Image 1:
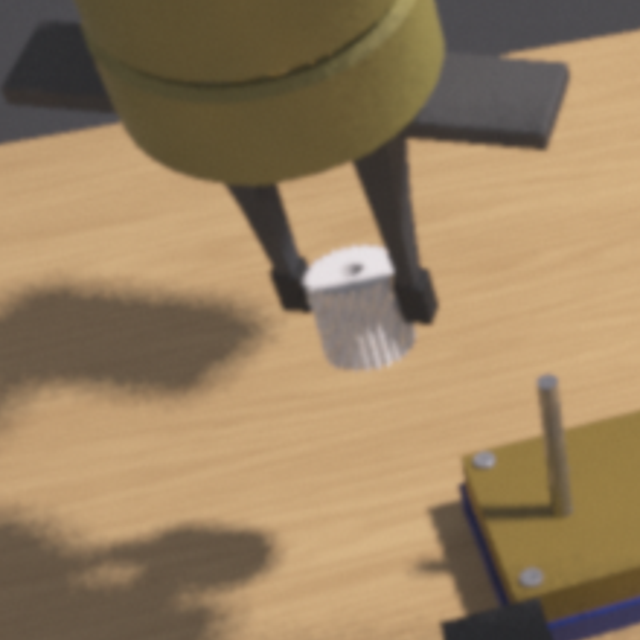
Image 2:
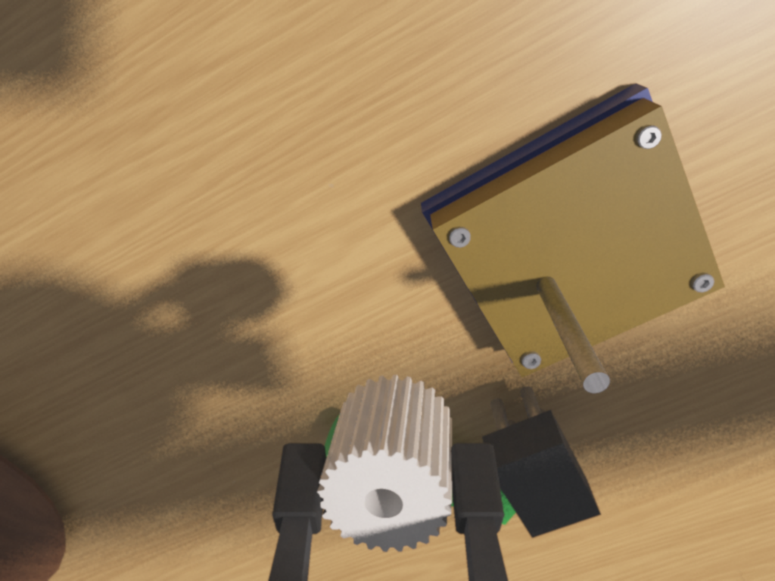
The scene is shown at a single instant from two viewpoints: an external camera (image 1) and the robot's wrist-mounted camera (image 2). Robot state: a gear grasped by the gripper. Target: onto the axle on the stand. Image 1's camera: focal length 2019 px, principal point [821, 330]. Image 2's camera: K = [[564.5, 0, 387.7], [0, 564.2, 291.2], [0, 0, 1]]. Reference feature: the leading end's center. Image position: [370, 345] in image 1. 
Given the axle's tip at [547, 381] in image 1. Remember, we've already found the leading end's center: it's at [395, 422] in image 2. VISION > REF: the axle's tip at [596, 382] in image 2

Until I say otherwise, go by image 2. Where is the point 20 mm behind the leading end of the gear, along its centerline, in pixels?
[385, 491]
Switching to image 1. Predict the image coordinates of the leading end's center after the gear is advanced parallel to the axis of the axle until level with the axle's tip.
[375, 372]
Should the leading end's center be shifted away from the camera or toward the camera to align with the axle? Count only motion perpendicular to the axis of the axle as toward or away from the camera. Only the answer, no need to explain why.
toward
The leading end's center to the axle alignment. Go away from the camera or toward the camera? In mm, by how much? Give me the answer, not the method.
toward, 13.8 mm
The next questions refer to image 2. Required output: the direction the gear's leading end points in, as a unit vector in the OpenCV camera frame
[0.11, -0.41, 0.90]
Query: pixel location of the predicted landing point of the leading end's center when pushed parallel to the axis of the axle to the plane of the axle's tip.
[395, 394]
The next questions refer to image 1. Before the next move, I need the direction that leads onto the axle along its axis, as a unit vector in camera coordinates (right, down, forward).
[0.00, 0.78, 0.62]
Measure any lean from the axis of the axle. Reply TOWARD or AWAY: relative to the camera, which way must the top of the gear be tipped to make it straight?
TOWARD
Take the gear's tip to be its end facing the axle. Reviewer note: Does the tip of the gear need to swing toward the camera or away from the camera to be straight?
The tip needs to swing 6° away from the camera.
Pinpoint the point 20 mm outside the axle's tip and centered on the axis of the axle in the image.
[540, 320]
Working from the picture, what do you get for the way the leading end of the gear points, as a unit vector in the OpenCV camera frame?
[0.10, 0.83, 0.55]
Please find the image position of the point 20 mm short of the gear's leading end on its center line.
[353, 279]
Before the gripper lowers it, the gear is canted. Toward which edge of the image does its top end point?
Left
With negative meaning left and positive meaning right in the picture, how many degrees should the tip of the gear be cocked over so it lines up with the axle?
-4°
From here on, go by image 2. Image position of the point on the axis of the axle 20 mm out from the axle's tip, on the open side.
[630, 448]
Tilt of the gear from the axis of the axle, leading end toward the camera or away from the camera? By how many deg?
away, 6 degrees
